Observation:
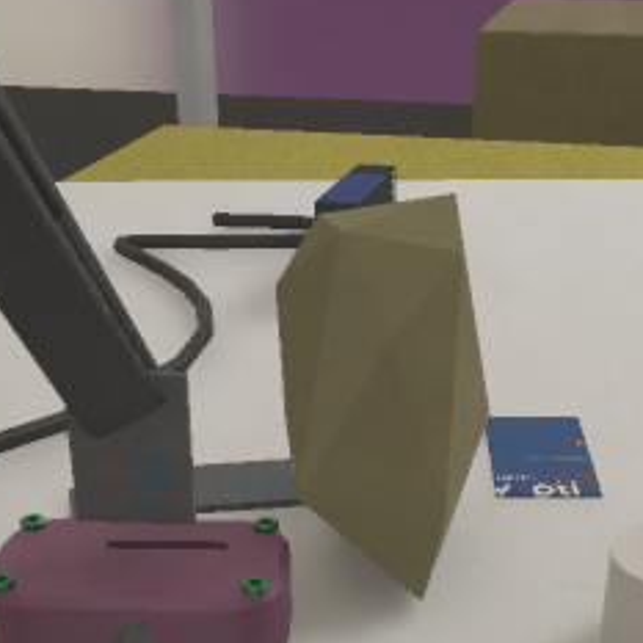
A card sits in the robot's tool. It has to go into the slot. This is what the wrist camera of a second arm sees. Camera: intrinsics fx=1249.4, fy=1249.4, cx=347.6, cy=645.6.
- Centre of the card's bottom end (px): (136, 521)
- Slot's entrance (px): (166, 545)
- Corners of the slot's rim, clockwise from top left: (106, 540), (228, 541), (226, 549), (103, 548)
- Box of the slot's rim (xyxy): [103, 540, 228, 549]
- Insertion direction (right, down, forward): [0.00, 0.84, 0.55]
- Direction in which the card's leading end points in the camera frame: [-0.02, 0.84, 0.55]
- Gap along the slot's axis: 5.4 mm
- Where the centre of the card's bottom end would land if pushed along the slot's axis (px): (139, 544)
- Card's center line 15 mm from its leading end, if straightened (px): (129, 453)
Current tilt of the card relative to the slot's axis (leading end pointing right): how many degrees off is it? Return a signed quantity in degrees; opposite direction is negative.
-1
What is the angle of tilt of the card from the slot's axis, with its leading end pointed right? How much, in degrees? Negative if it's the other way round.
-1
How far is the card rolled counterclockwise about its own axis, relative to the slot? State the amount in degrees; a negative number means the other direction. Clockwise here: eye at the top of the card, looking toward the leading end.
0
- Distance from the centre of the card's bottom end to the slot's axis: 5.6 mm
